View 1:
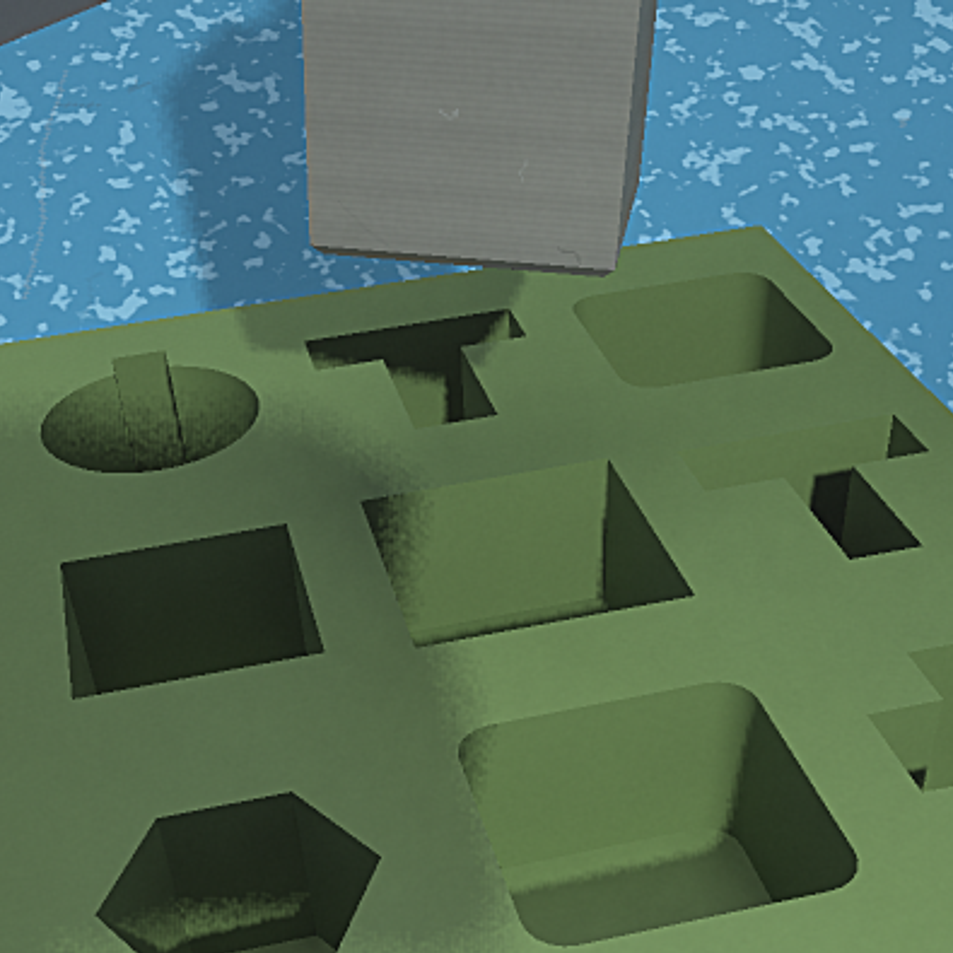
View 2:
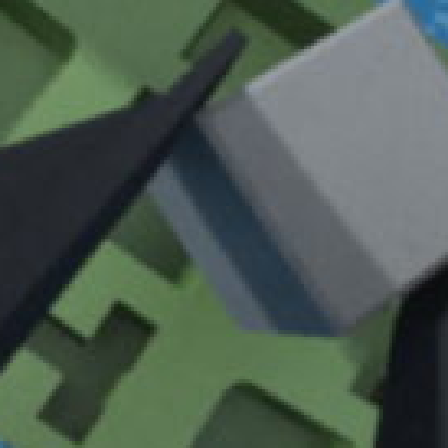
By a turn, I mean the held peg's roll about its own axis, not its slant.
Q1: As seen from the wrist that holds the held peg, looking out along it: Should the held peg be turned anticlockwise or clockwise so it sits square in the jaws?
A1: Anticlockwise

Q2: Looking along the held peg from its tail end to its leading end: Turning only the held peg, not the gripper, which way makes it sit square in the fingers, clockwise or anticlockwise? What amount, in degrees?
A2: Anticlockwise, 23.4°

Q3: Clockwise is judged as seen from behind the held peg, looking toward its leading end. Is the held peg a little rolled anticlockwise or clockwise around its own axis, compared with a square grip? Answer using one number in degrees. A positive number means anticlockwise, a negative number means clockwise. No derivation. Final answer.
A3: -23.4

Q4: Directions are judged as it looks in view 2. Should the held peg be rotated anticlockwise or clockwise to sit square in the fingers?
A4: Anticlockwise
